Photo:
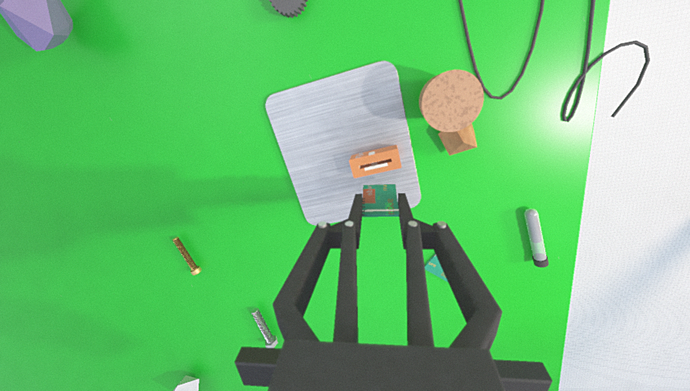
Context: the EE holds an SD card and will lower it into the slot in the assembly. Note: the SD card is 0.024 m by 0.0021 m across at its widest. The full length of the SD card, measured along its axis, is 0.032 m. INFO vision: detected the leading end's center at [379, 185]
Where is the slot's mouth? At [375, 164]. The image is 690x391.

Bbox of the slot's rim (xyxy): [358, 158, 391, 169]
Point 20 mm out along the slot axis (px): [374, 172]
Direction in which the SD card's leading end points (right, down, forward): [0.06, -0.63, 0.77]
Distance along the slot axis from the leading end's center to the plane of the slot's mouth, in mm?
Hard to tell from this far: roughly 0 to 8 mm. A closer look would settle it.
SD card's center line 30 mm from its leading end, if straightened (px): [378, 202]
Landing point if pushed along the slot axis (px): [379, 184]
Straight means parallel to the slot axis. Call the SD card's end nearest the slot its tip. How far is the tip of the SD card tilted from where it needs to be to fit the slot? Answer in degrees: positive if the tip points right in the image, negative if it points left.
-3°
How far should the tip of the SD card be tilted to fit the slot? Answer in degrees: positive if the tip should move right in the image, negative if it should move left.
+3°
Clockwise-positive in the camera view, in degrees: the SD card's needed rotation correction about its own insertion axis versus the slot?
-12°
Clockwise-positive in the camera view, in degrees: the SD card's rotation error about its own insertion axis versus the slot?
12°
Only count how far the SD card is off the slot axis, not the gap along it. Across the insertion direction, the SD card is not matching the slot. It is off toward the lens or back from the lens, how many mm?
Back from the lens, 16 mm.
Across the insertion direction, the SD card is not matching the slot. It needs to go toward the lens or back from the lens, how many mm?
Toward the lens, 16 mm.
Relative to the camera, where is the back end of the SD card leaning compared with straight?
Away from the camera
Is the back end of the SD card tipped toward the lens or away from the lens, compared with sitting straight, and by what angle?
Away from the lens, 18°
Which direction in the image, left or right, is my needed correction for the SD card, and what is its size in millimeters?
Left, 4 mm
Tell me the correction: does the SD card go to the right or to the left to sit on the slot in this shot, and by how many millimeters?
To the left, 4 millimeters
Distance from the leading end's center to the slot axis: 16 mm
